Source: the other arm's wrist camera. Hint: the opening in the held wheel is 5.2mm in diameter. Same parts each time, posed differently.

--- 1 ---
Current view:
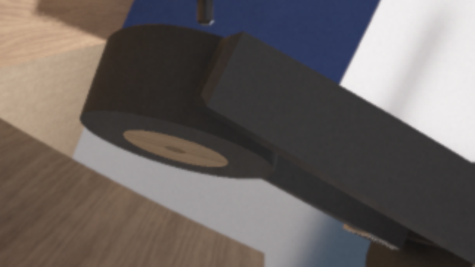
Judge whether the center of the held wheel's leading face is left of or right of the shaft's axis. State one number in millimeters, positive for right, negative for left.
-1.9
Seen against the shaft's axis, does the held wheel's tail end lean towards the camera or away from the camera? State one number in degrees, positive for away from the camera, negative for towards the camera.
-16

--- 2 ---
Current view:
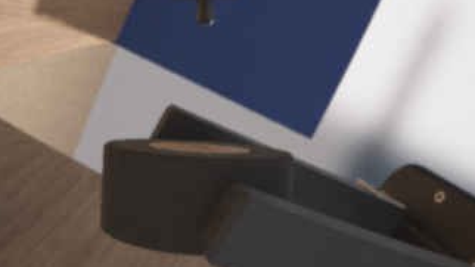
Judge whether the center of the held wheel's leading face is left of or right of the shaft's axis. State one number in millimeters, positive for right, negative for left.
-1.6
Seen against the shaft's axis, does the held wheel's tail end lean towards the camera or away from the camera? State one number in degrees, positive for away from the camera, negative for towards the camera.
2

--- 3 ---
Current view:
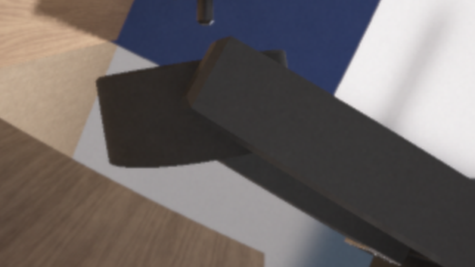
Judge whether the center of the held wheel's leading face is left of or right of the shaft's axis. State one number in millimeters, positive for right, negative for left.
-3.8
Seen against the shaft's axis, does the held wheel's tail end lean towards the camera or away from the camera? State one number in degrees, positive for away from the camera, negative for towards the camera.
6

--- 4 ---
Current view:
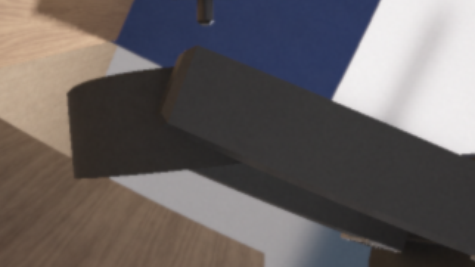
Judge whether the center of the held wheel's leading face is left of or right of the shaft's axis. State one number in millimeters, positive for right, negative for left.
-10.3
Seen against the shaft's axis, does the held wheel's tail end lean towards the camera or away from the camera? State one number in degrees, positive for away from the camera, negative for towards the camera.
-4

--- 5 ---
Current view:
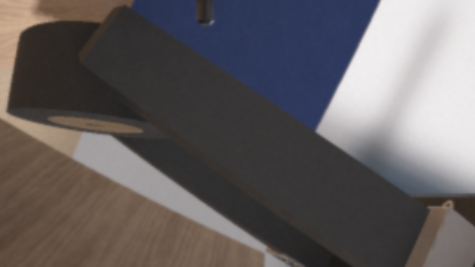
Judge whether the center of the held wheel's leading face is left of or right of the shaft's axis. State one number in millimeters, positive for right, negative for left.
-25.6
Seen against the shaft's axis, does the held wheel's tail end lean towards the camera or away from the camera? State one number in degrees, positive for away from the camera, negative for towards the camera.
-7

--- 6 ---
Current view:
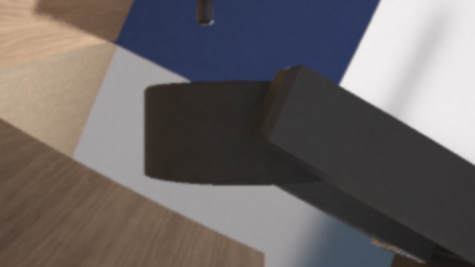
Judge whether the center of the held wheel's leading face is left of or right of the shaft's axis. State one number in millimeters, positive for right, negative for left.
8.9
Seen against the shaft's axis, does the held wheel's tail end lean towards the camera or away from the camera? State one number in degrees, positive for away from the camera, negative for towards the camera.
0

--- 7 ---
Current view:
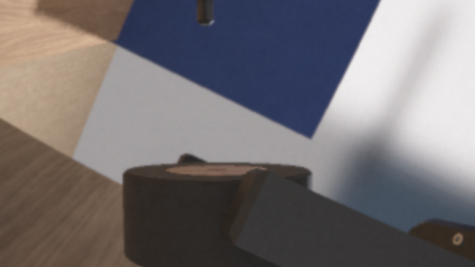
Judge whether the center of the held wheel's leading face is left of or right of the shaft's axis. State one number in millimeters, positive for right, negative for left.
2.9
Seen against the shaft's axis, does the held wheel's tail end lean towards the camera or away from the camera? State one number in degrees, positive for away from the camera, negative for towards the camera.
0

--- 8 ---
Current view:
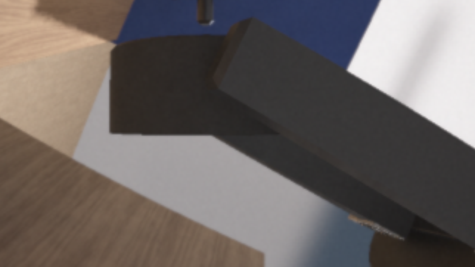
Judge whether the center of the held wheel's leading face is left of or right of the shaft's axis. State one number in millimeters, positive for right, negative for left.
0.0
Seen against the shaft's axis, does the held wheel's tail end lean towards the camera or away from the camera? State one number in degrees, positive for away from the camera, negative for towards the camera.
0
